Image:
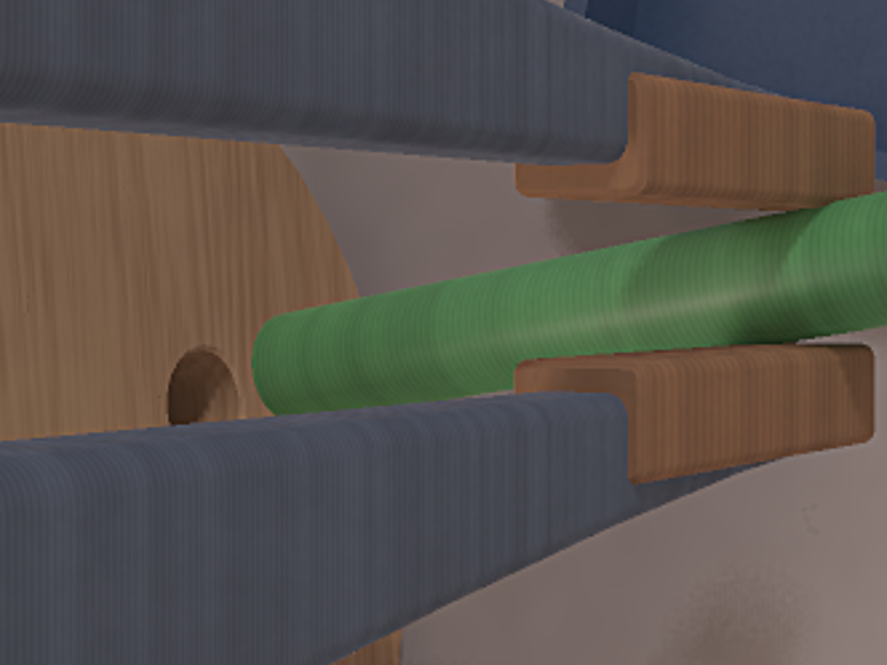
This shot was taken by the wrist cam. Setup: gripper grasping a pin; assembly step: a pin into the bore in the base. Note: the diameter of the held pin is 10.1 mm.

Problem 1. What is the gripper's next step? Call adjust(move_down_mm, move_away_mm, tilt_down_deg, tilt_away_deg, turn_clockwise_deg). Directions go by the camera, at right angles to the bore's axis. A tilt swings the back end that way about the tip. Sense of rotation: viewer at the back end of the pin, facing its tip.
adjust(2.6, 2.7, 4, 9, 0)

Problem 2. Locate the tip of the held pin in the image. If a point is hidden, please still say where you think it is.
x=288, y=369

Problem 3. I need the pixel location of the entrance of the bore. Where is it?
x=207, y=405

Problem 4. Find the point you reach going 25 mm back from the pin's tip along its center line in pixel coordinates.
x=506, y=329

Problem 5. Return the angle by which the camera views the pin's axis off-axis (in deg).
46°

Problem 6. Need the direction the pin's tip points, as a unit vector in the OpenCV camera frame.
[-0.87, 0.16, 0.46]

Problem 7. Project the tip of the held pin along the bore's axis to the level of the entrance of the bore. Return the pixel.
x=186, y=378
